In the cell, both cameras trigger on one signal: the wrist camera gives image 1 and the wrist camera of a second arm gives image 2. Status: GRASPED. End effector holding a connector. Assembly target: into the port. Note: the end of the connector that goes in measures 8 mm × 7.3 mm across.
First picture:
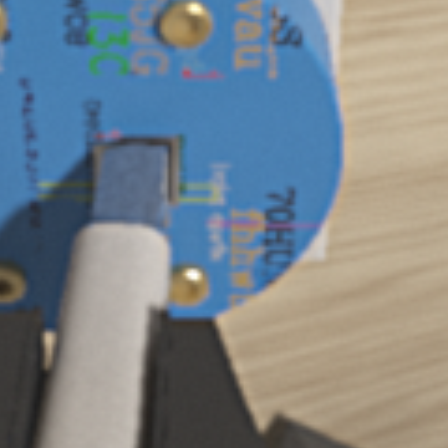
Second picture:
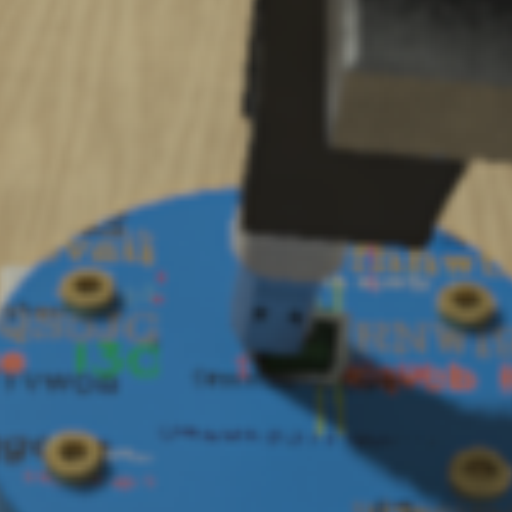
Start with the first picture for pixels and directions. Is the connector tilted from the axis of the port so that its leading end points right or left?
Right
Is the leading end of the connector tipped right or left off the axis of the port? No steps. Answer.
Right
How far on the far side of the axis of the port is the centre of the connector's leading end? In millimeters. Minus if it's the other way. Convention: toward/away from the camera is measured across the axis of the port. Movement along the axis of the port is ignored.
-3.0
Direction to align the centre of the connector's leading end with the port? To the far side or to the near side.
Far side
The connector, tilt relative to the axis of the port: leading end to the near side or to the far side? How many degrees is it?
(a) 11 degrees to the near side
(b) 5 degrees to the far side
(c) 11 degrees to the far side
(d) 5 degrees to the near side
d
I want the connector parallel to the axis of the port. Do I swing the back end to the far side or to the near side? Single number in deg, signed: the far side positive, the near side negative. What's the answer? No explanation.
-5
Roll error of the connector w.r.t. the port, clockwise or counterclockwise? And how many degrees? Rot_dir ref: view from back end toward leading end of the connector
1 degree clockwise
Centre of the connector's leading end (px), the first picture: (136, 167)
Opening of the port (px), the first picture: (137, 171)
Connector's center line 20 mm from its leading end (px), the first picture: (112, 323)
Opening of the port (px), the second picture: (297, 345)
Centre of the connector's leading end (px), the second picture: (270, 325)
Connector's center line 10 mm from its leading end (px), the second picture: (285, 257)
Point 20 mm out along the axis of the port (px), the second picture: (313, 197)
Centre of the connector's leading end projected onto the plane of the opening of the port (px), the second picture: (268, 343)
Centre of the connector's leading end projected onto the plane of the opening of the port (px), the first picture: (138, 152)
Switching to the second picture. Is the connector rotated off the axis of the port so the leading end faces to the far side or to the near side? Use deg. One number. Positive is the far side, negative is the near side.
3
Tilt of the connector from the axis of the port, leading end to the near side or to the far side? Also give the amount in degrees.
3 degrees to the far side
